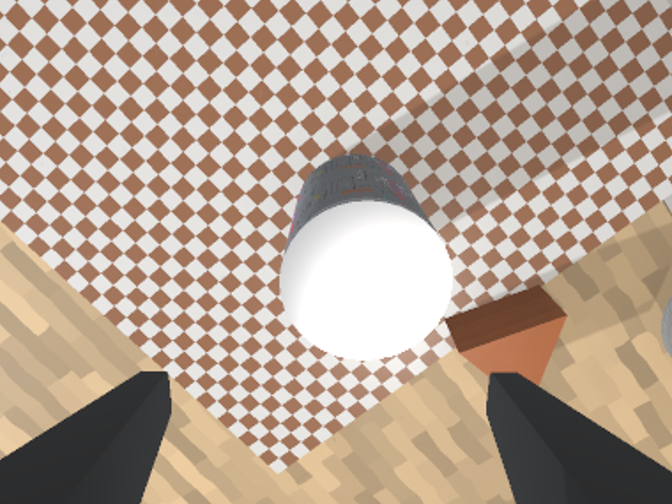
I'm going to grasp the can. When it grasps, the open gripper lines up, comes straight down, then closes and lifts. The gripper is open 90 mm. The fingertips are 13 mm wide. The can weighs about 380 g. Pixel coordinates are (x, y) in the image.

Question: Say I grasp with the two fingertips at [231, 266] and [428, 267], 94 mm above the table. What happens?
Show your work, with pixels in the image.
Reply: Way in: a finger hits the can at [447, 269].
Answer: A finger hits the can on the way in.
